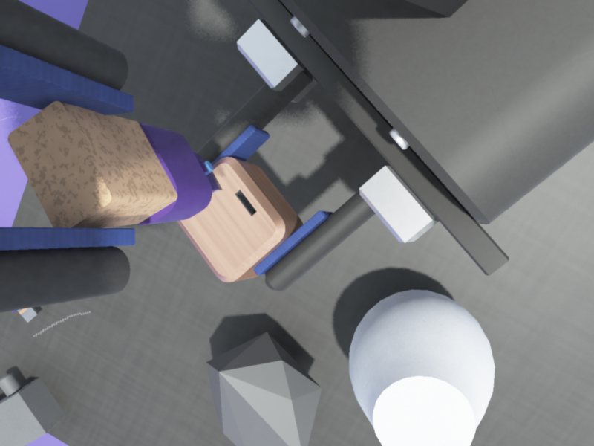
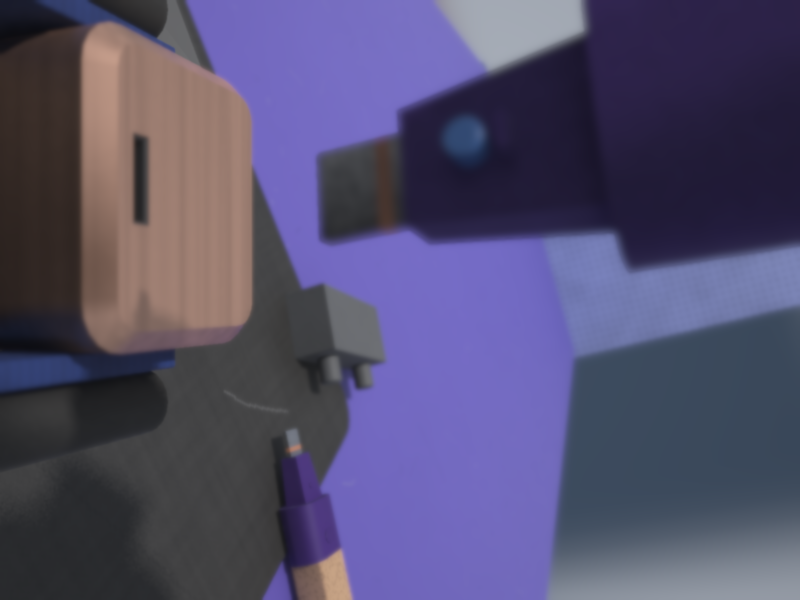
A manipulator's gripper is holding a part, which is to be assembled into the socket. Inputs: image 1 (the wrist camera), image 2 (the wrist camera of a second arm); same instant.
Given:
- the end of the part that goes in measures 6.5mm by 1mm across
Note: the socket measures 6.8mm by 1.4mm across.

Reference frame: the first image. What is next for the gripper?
Swing the part's rear end 3° toward the top of the picture and 8° to the far side, pivoting on its tip. Turn it 11° counterclockwise, as seen from its rear end. Move the part 4.5 mm toward the bottom of the picture. Then push it straight in.

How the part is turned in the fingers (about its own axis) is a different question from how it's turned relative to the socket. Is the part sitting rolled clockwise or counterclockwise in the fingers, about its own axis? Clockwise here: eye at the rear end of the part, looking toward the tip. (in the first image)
Counterclockwise
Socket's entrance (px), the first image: (245, 202)
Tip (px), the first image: (213, 178)
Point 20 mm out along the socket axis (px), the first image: (205, 197)
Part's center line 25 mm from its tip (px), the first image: (161, 174)
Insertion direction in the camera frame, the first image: [0.34, 0.02, 0.94]
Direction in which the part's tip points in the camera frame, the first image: [0.20, -0.06, 0.98]
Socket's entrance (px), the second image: (141, 179)
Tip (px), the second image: (321, 199)
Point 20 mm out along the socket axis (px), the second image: (368, 164)
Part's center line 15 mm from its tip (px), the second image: (536, 150)
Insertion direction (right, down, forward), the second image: [-0.94, 0.00, 0.33]
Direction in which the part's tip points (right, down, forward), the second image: [-0.91, 0.15, 0.38]
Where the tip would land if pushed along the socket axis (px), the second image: (111, 210)
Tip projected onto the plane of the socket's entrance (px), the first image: (248, 185)

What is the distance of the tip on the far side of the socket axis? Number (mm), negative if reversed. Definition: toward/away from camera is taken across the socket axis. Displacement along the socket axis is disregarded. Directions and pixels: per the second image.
-3.9

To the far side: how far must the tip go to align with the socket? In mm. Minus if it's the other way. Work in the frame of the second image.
3.9
